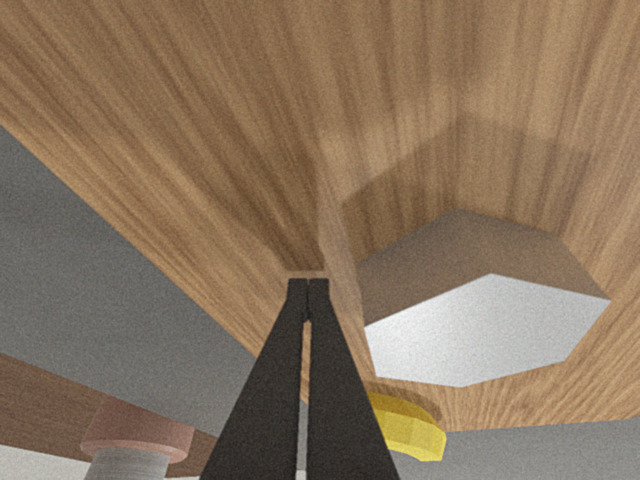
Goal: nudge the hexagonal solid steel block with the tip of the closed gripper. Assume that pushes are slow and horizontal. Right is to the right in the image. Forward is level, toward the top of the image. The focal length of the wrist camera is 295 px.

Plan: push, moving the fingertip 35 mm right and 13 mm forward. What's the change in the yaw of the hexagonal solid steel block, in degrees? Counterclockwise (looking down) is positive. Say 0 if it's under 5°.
-25

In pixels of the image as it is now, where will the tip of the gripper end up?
[407, 262]

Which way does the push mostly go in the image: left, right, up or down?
right
